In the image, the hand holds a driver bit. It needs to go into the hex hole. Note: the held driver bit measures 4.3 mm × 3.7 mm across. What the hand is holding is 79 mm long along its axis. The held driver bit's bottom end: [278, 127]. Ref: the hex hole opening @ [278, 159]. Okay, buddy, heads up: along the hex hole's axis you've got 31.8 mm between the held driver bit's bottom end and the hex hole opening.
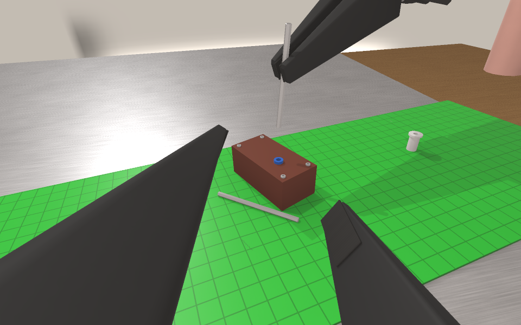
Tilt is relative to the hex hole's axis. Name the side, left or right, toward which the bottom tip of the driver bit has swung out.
left

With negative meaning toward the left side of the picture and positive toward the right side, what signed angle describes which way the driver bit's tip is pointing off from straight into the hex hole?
-5°

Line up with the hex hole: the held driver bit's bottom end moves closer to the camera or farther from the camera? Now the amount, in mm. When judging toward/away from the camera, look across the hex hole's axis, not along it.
0.2 mm farther

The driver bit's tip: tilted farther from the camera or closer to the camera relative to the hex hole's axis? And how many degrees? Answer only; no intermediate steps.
8° farther

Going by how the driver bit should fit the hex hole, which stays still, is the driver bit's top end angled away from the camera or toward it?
The top end is angled 8 degrees toward the camera.

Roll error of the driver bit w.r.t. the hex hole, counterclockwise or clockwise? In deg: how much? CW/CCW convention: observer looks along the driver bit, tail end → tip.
Hard to tell from this view: probably between 72° clockwise and 18° counterclockwise. A closer look or another angle would help.
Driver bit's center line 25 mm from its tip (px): [281, 99]
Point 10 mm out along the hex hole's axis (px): [278, 149]
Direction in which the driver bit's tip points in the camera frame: [-0.04, 0.75, 0.66]
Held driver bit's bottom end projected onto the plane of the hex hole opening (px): [278, 159]
